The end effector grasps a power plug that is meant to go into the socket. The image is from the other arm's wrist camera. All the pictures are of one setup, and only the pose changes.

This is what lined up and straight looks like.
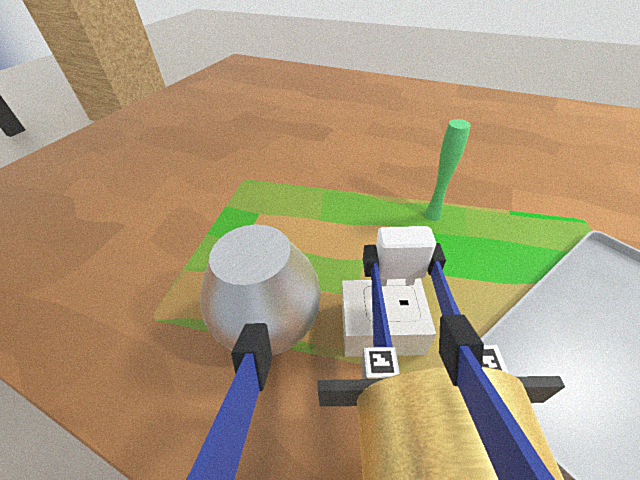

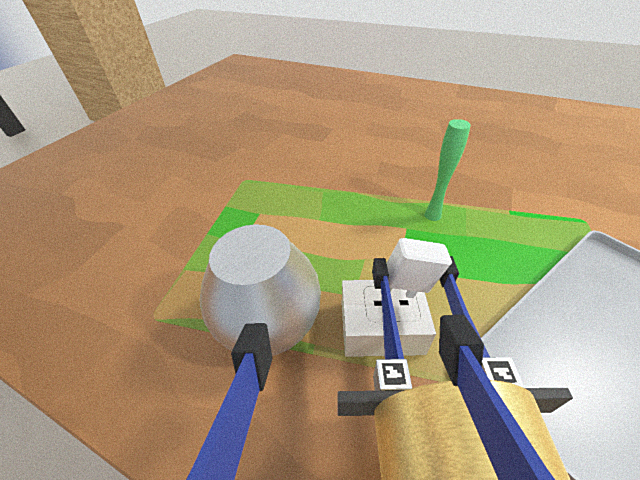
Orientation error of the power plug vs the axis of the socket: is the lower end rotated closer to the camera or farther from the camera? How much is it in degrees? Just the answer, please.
closer, 6 degrees
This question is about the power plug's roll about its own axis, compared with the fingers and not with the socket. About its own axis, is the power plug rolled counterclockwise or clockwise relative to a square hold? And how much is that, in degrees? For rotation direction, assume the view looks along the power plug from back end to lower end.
0 degrees
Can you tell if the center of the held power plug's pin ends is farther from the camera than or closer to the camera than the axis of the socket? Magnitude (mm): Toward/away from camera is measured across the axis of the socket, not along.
closer, 1 mm
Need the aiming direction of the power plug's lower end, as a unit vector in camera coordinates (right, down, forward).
[-0.21, 0.69, 0.69]
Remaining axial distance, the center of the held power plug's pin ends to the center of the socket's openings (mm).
15 mm

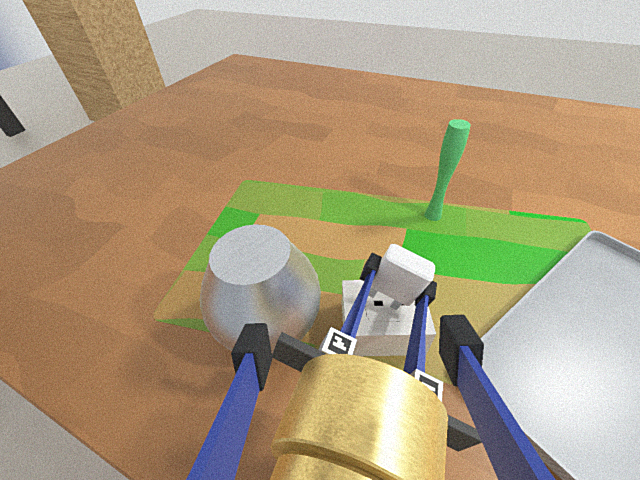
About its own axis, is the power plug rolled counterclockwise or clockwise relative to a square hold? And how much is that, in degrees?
clockwise, 2 degrees
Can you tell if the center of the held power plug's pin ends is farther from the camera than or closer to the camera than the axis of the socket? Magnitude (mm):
closer, 3 mm
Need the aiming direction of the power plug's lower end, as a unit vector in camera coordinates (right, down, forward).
[-0.26, 0.67, 0.70]
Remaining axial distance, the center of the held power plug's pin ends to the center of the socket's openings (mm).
4 mm

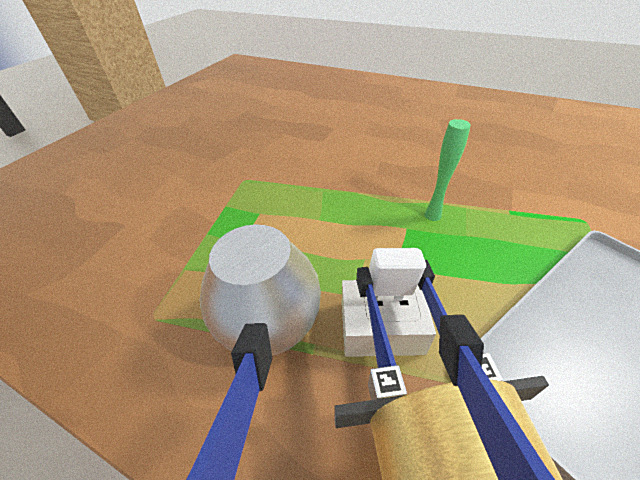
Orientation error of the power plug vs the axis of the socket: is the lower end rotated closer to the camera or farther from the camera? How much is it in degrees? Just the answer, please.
closer, 2 degrees
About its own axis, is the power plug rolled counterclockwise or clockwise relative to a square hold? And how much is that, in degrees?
clockwise, 4 degrees
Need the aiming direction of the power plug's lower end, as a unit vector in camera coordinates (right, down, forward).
[-0.05, 0.70, 0.71]
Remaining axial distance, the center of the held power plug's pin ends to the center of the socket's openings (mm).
3 mm

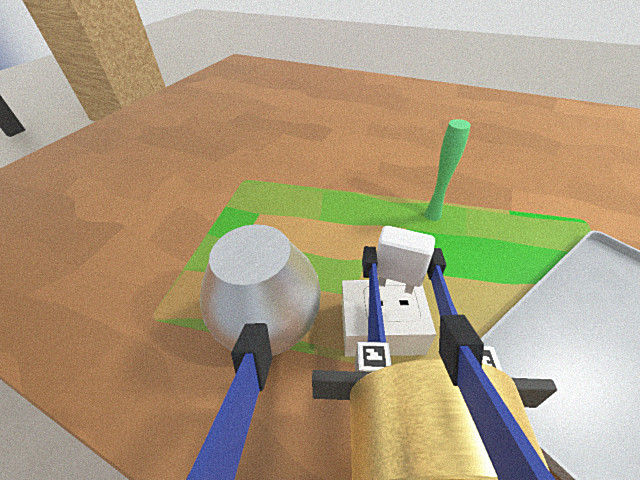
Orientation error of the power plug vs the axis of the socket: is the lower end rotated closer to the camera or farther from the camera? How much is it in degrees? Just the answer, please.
closer, 3 degrees
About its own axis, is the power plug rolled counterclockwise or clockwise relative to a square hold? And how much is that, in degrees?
clockwise, 18 degrees
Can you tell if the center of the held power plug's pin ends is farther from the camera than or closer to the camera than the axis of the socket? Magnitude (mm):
0 mm
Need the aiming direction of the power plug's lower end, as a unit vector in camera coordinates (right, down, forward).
[0.00, 0.73, 0.68]
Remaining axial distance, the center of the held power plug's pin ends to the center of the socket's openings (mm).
22 mm

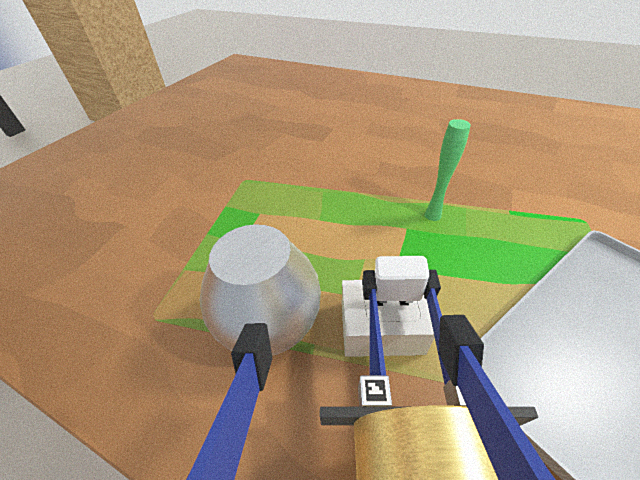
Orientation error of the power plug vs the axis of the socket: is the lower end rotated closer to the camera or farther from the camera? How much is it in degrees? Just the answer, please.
farther, 8 degrees
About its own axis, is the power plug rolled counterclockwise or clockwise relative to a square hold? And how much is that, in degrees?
clockwise, 3 degrees
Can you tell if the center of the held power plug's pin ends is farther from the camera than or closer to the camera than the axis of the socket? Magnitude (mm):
farther, 2 mm
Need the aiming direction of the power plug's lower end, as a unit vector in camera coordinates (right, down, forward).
[0.11, 0.61, 0.79]
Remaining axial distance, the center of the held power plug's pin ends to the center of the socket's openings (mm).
1 mm

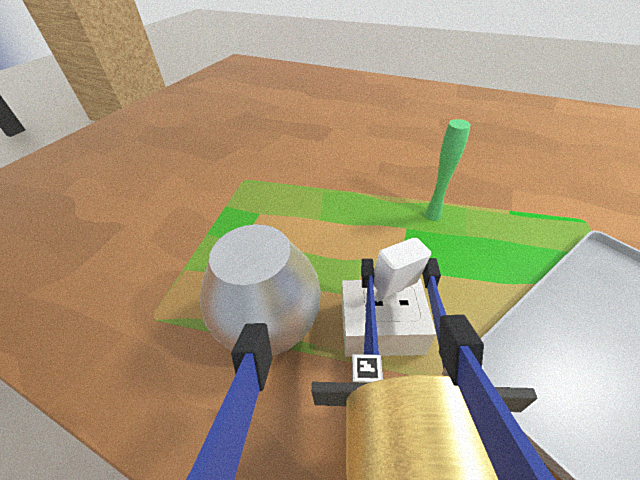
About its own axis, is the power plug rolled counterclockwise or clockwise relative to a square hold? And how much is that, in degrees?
counterclockwise, 31 degrees
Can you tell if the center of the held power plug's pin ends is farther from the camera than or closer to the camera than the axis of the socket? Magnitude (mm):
farther, 3 mm
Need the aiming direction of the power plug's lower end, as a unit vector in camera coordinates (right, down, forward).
[-0.07, 0.69, 0.72]
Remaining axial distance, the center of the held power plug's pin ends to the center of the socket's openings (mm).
7 mm

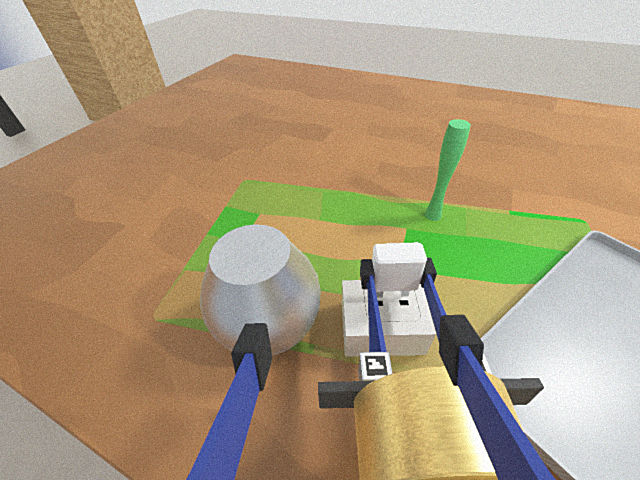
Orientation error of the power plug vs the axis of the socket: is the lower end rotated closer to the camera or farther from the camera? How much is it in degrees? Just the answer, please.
closer, 1 degree
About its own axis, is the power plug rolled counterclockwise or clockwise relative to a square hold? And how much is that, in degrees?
0 degrees
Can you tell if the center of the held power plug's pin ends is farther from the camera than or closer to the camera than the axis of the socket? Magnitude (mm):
farther, 4 mm
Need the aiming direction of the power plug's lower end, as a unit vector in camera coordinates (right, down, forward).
[0.05, 0.71, 0.71]
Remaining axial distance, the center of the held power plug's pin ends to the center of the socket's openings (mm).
6 mm
